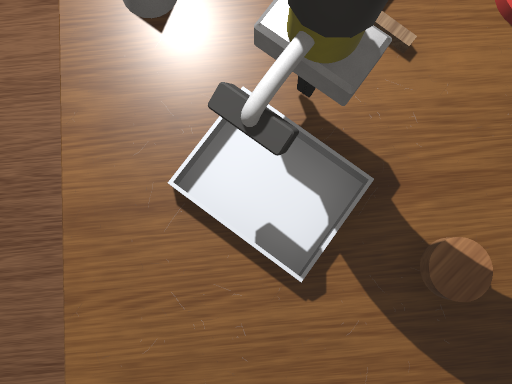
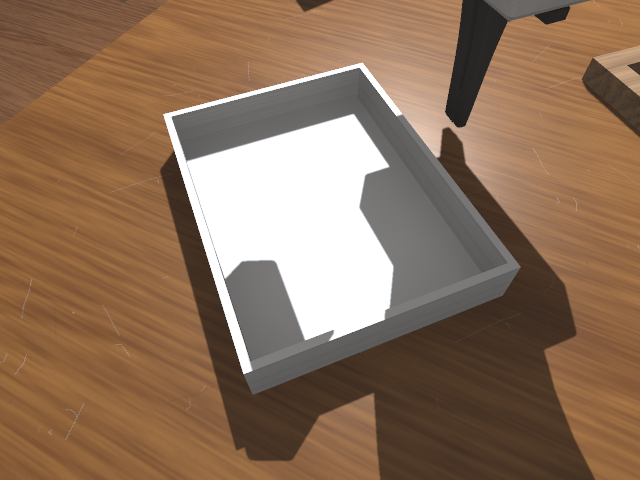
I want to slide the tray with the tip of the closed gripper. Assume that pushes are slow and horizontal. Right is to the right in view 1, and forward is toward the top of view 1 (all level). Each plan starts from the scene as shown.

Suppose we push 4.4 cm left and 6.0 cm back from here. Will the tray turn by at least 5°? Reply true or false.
true

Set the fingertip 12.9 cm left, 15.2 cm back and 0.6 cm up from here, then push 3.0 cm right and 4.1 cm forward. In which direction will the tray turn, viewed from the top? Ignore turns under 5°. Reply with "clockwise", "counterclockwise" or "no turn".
clockwise

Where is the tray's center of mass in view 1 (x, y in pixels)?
(270, 183)

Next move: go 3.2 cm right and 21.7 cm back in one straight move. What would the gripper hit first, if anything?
The tray

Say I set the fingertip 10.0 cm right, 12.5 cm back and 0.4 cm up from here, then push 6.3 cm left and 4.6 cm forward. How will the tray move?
It slides, and turns counterclockwise by about 15° (seen from above).

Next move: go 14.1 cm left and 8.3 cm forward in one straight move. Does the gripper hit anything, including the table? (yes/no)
no

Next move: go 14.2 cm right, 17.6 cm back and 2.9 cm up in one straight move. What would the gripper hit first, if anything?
Nothing

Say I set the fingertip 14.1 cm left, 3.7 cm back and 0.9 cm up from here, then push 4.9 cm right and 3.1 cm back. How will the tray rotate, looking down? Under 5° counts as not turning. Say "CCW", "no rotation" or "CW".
no rotation

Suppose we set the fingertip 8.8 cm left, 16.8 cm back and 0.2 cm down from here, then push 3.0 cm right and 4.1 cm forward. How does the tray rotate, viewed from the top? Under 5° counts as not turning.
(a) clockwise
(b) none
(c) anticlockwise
b

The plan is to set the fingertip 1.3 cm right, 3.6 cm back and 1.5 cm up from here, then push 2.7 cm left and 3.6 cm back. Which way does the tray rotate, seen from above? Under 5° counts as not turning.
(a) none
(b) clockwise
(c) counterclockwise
a

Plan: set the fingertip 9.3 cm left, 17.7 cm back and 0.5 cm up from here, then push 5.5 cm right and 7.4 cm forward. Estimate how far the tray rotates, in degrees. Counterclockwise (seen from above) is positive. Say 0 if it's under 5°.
0

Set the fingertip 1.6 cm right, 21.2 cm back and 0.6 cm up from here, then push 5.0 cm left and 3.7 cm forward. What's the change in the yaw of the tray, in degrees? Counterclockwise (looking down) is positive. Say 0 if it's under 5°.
-15

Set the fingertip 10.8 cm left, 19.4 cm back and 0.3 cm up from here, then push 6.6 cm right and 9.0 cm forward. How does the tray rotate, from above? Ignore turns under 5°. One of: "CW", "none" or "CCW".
none
